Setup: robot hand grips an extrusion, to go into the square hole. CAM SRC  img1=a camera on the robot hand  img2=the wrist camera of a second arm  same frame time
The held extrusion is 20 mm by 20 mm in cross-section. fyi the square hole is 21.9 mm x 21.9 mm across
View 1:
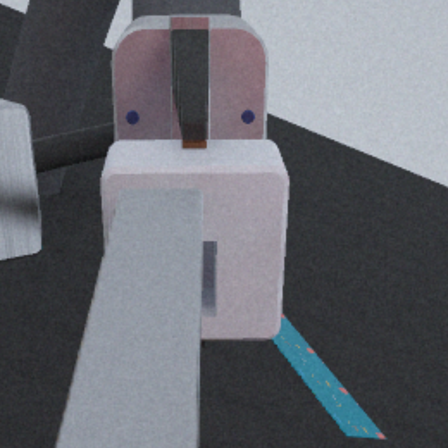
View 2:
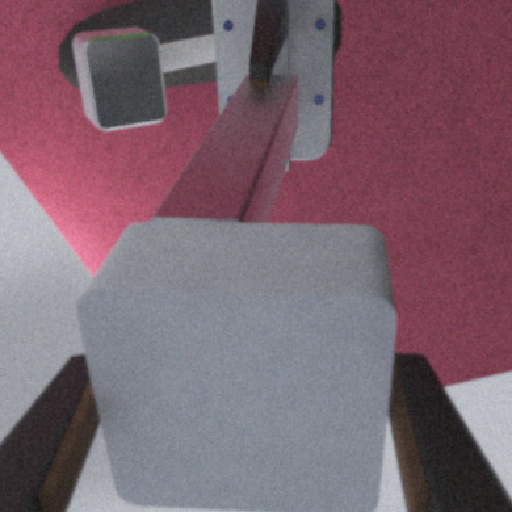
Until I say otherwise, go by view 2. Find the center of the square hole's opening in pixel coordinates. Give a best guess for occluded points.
[283, 307]
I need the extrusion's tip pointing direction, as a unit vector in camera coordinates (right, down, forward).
[-0.13, 0.56, -0.82]
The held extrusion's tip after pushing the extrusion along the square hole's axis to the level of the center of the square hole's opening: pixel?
[186, 291]
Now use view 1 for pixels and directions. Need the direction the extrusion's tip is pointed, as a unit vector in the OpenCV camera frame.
[0.02, -0.58, 0.82]
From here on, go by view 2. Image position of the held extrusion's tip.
[198, 260]
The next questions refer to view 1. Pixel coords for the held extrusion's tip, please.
[161, 228]
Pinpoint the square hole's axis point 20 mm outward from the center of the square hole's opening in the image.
[175, 312]
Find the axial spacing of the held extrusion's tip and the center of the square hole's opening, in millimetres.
13.5 mm
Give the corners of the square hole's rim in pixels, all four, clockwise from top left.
[133, 242], [216, 241], [215, 317], [136, 317]
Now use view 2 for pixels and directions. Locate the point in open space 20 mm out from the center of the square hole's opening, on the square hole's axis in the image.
[289, 261]
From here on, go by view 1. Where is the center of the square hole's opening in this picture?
[175, 280]
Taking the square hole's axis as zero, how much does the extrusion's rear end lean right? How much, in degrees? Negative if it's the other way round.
-1.7
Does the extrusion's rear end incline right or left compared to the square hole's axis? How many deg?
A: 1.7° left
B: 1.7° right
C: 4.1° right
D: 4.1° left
A
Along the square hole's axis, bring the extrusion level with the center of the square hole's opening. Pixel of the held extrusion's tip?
[162, 210]
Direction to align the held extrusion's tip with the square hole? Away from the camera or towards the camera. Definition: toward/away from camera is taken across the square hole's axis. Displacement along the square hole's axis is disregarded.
away
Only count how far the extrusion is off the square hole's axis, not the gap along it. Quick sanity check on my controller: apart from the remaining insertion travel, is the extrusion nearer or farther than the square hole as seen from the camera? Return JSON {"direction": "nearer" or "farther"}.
{"direction": "nearer"}
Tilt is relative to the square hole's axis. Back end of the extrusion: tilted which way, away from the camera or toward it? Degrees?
Away from the camera, 2.8°
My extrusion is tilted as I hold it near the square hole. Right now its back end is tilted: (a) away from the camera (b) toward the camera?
a
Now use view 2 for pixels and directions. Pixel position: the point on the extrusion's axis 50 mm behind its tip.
[238, 174]
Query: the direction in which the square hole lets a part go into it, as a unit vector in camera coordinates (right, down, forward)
[-0.08, 0.53, -0.84]
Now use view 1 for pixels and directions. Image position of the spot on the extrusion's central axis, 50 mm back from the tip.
[149, 329]
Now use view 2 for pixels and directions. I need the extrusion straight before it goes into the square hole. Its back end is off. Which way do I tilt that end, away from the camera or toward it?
Away from the camera.
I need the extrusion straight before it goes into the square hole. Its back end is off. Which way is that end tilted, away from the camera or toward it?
Toward the camera.
